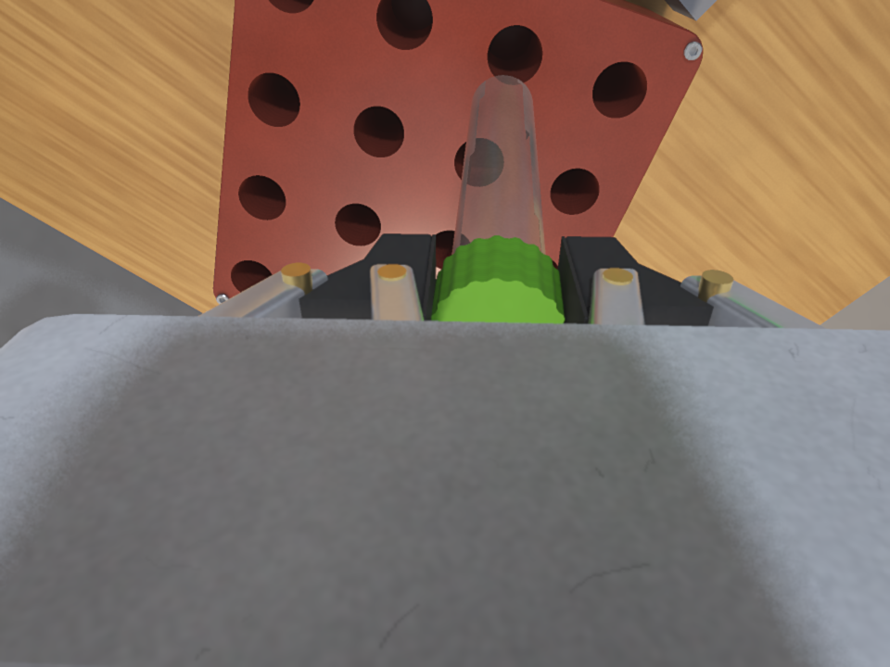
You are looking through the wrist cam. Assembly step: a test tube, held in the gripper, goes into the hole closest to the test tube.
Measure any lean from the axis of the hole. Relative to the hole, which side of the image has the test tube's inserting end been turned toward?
Right

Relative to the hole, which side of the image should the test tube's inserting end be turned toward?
Left

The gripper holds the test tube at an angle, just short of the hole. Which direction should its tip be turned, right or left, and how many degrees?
Left, 2 degrees

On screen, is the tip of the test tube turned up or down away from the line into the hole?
up

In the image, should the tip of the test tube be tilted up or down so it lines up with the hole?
down

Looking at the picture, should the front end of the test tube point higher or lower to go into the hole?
lower

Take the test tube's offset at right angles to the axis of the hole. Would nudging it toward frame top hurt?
No

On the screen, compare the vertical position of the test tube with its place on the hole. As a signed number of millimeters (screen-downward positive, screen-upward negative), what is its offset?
+6.9 mm

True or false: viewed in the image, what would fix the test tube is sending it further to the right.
True

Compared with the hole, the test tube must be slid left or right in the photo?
Right

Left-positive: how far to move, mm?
-6.0 mm
